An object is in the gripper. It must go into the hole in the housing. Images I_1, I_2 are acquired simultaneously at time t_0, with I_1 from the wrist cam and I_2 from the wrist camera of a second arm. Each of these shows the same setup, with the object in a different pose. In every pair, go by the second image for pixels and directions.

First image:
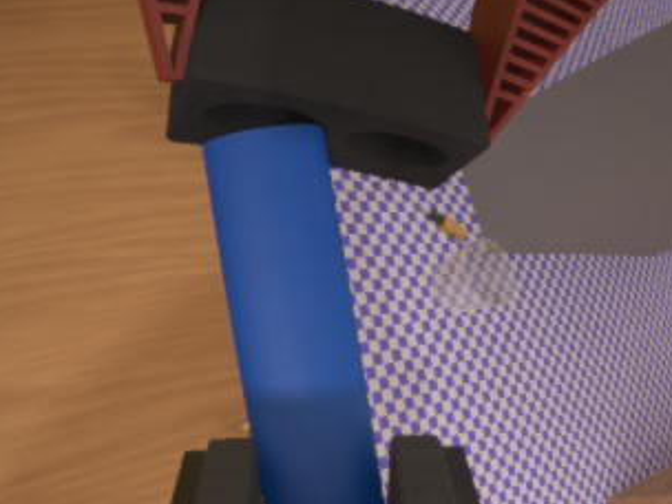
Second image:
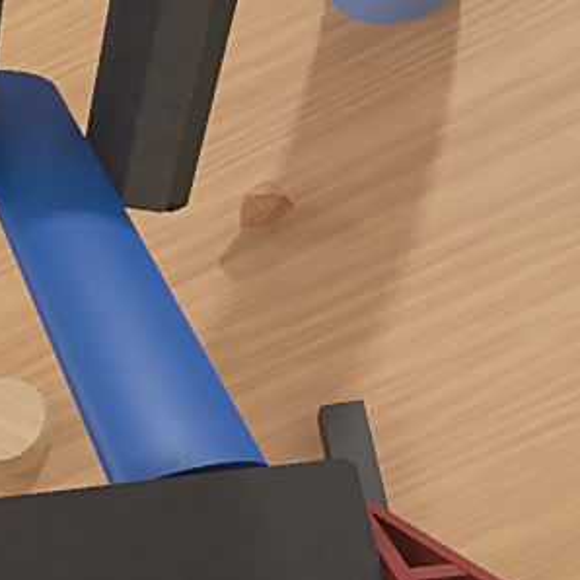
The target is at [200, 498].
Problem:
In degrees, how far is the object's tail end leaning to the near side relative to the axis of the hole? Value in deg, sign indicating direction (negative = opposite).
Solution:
-8
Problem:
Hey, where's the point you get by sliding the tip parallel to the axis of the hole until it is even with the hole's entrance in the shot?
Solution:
[198, 502]

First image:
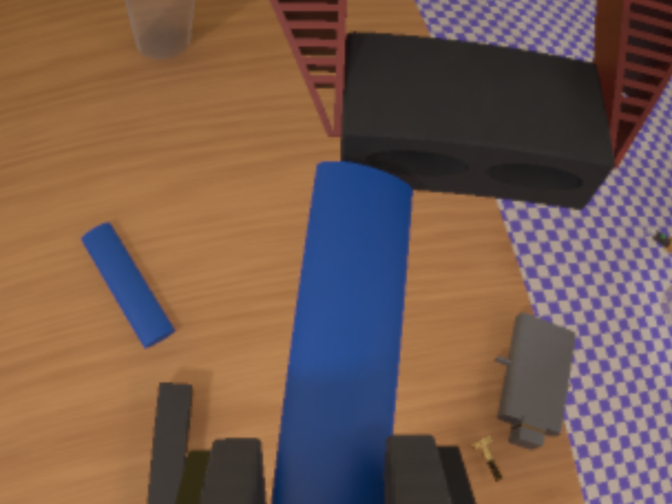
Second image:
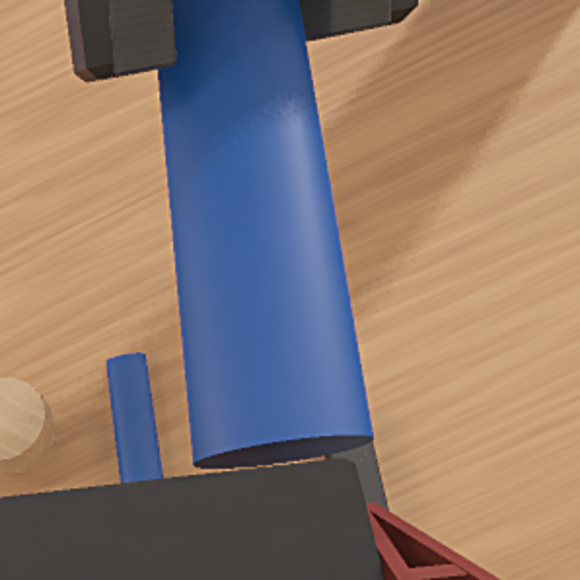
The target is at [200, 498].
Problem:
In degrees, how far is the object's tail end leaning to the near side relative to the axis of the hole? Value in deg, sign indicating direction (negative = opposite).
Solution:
2
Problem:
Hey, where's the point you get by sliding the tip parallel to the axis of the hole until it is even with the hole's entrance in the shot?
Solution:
[287, 489]
